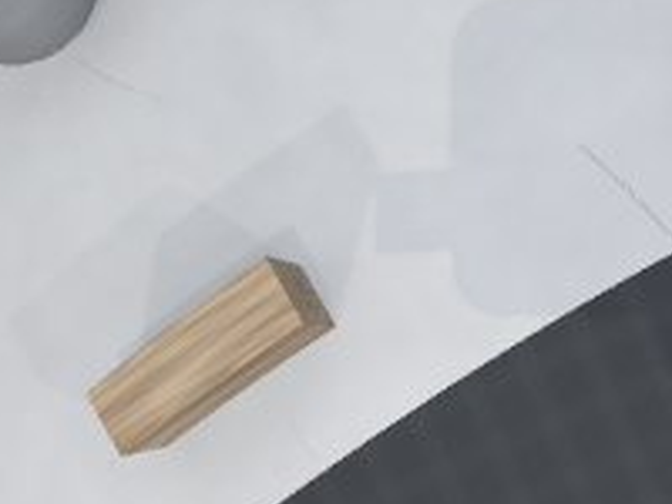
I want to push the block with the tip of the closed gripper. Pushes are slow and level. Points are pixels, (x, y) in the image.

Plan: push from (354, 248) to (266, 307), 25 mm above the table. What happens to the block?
It slides along with almost no turn.
